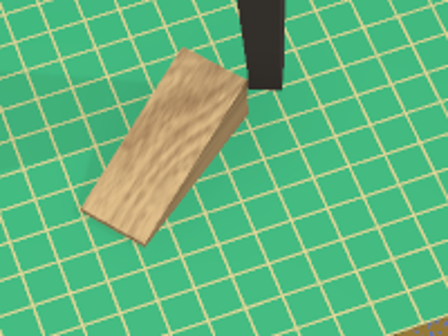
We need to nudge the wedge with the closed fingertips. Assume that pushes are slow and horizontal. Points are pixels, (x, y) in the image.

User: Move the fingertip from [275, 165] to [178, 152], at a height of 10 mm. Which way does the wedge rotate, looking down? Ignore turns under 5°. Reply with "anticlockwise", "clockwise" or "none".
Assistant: clockwise
